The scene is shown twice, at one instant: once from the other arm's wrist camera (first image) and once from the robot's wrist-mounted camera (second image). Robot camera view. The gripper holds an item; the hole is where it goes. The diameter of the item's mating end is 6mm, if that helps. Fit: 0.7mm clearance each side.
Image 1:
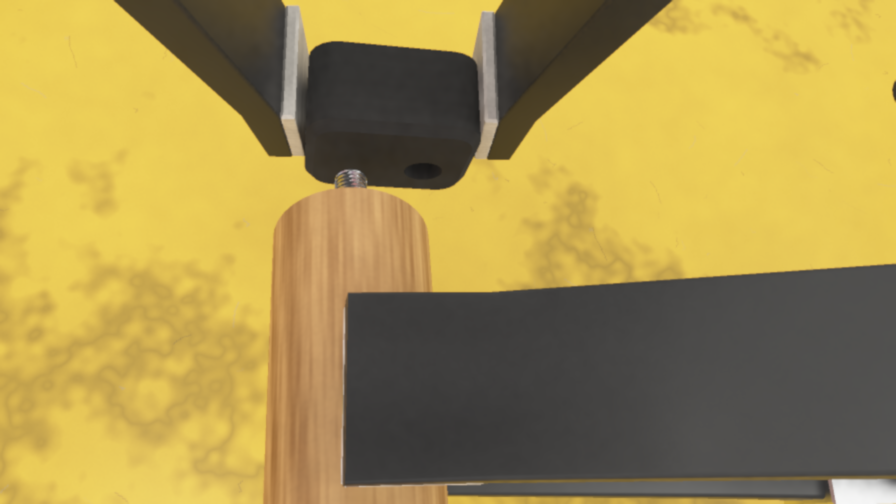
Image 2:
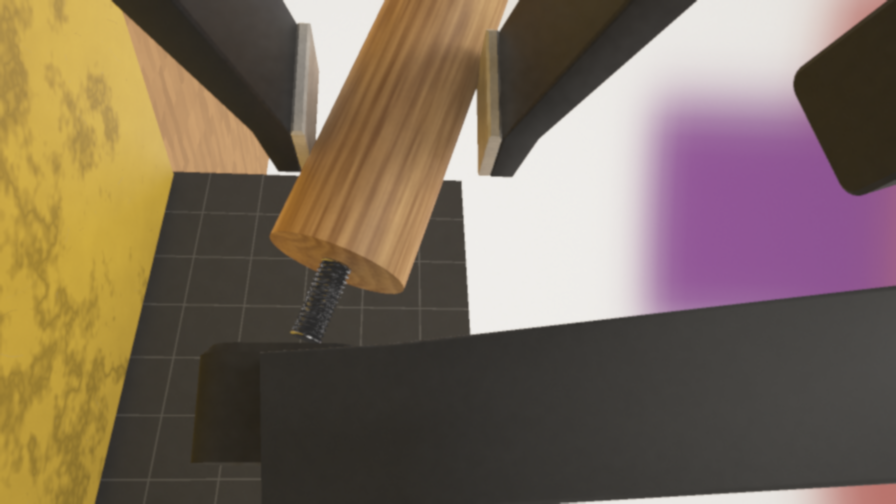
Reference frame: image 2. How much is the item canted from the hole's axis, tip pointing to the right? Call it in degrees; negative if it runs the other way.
-20

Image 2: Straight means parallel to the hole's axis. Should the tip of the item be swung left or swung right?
It should be swung right.

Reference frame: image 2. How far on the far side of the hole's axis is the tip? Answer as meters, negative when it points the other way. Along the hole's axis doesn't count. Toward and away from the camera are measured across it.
0.0135
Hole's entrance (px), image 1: x=423, y=171
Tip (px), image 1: x=350, y=179
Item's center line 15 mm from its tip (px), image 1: x=351, y=241
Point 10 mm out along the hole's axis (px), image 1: x=424, y=219
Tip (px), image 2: x=305, y=339
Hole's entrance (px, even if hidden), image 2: x=271, y=350
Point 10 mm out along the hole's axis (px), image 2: x=274, y=289
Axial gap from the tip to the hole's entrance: 0.0043 m
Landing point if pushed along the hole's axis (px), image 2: x=304, y=363
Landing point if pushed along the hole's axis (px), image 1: x=351, y=158
